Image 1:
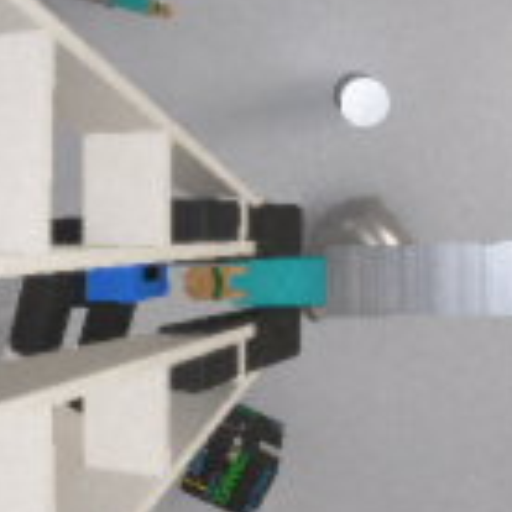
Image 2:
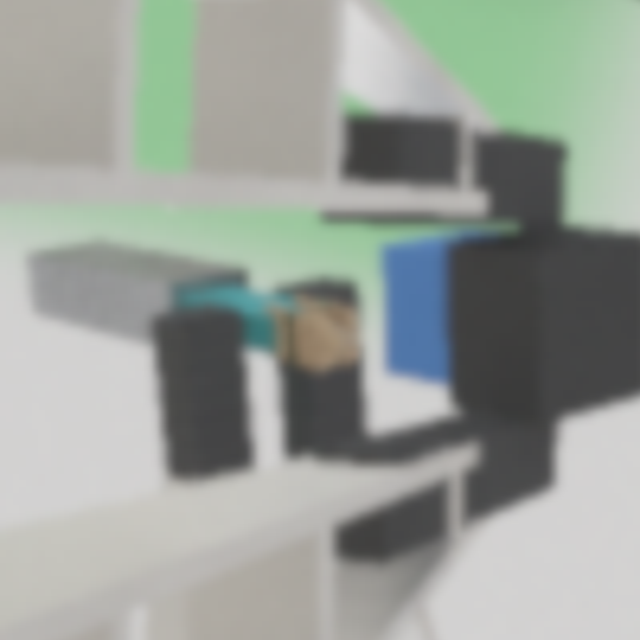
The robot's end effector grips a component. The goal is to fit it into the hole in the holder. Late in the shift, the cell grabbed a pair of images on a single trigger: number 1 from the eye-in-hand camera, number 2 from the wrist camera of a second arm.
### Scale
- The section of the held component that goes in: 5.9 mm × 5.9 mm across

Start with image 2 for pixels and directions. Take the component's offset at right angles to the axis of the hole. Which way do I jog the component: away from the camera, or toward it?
away
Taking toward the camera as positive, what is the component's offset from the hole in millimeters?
1.6 mm
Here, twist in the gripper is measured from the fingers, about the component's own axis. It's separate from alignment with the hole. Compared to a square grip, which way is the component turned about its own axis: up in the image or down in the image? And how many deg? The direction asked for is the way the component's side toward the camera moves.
Can't tell exactly from this view: somewhere between 20° up and 11° down. A closer look or another angle would help.
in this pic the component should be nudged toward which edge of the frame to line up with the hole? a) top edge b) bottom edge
a
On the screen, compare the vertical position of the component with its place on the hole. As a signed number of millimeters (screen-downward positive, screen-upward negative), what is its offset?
+6.1 mm
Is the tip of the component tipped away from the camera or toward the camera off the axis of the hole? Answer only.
Toward
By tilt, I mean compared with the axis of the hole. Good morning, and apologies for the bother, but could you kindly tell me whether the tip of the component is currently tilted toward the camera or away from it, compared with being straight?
Toward
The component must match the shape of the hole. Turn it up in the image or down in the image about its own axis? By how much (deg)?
Can't tell exactly from this view: somewhere between 12° up and 19° down. A closer look or another angle would help.
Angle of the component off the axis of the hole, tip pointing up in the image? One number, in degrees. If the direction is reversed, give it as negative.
-1
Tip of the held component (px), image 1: (186, 283)
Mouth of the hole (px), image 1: (151, 262)
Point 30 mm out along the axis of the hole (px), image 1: (298, 266)
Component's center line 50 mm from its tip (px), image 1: (455, 278)
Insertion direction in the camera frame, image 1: [-0.94, -0.05, 0.35]
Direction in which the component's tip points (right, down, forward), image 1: [-0.94, 0.00, 0.35]
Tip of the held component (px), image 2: (350, 342)
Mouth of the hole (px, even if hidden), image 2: (431, 300)
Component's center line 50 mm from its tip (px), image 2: (124, 290)
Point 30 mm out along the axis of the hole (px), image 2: (260, 273)
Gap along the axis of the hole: 10.0 mm
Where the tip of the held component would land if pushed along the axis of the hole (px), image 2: (411, 353)
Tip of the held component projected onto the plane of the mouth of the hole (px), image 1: (138, 281)
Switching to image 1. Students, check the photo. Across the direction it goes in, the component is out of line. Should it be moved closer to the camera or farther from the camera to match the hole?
Farther
